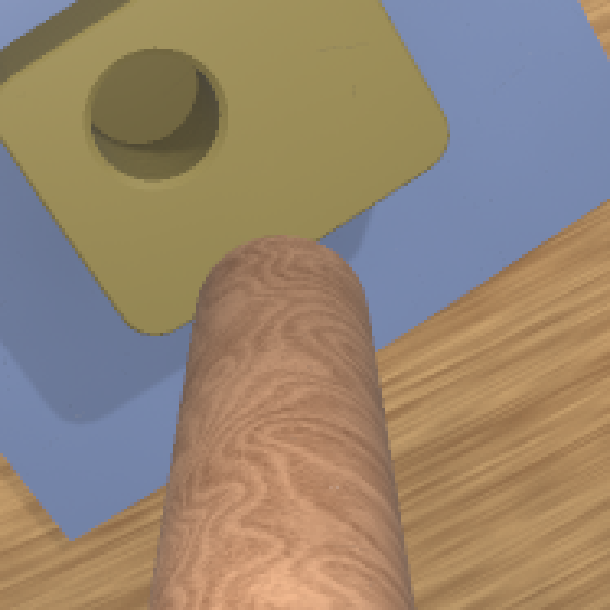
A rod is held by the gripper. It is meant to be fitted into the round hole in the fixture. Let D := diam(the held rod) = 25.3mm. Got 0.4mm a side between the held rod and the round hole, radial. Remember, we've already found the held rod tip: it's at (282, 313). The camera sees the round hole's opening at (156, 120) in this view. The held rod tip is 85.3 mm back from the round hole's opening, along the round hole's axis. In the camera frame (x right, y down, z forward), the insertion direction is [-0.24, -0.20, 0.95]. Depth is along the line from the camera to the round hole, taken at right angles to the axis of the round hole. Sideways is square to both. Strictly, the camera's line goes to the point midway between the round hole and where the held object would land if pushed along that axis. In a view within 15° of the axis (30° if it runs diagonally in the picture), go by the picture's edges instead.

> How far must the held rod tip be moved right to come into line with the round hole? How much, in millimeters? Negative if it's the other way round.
-2.7
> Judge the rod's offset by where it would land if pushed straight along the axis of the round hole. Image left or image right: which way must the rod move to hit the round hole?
Image left
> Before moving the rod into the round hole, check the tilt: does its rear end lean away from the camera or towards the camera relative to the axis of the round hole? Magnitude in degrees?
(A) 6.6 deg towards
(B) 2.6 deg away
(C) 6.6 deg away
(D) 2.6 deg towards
A
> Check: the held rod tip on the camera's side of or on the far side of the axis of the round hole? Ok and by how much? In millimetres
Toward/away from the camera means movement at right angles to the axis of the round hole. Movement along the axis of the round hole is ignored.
11.0 mm to the far side
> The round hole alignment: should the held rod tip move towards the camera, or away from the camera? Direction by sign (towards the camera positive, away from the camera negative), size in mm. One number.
+11.0
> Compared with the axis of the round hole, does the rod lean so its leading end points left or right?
Right
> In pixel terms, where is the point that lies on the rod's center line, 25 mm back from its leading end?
(281, 380)
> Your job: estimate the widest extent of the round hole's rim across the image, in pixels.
130
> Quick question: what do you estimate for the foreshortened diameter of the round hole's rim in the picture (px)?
125
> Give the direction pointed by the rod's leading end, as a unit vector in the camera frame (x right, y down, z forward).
[-0.03, -0.19, 0.98]
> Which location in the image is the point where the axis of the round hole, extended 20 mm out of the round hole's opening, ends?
(170, 146)
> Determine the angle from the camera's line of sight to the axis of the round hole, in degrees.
15.7
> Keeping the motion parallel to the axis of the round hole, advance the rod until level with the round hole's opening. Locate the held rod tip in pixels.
(193, 160)
